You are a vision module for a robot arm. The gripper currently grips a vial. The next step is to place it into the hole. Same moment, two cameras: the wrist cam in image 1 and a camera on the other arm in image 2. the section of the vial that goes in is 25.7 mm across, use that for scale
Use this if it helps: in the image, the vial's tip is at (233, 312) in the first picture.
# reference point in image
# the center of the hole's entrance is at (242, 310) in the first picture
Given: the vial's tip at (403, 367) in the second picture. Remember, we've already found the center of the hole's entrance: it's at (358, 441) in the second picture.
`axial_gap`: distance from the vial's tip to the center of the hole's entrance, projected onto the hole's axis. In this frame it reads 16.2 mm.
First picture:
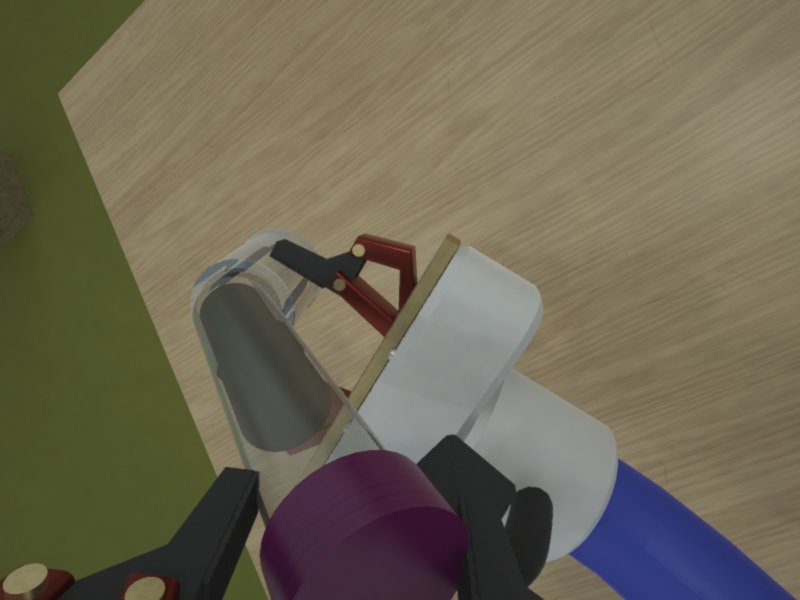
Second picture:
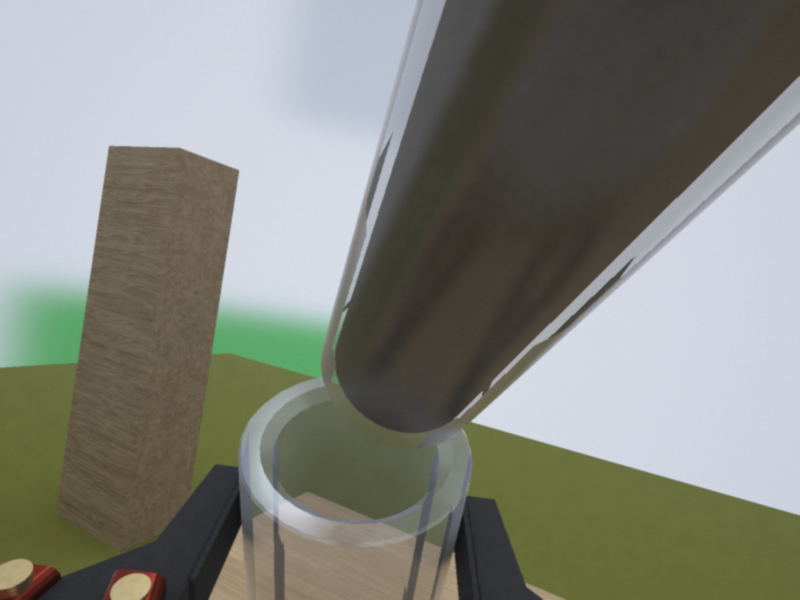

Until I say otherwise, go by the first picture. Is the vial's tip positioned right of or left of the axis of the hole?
right

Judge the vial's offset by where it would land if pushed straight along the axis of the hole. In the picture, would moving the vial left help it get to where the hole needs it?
Yes

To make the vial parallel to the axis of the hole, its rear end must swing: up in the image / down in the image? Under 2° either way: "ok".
up

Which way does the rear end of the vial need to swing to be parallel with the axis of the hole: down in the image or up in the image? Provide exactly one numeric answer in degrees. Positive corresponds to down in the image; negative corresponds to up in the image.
-4

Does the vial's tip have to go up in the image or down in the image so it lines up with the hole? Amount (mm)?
down, 5 mm

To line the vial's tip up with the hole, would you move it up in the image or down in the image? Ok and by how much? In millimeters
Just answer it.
down, 5 mm

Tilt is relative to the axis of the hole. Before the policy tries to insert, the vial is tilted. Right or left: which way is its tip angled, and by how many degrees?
Left, 30 degrees

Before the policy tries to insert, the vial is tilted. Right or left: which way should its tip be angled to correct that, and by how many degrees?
Right, 30 degrees

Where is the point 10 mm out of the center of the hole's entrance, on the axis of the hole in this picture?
(232, 319)

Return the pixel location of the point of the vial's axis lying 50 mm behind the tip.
(272, 383)

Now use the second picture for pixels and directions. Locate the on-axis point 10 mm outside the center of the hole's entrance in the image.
(362, 395)

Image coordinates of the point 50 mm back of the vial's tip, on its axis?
(574, 85)

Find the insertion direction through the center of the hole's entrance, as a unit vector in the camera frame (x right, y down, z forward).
[-0.11, 0.88, 0.46]

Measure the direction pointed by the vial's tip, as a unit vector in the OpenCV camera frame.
[-0.25, 0.53, 0.81]

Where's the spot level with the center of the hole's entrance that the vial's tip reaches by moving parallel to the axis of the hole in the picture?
(392, 445)

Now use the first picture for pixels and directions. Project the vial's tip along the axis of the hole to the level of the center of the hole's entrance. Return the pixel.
(248, 297)

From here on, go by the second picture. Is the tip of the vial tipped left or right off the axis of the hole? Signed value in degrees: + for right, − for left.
-10

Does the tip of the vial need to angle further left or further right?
Further right
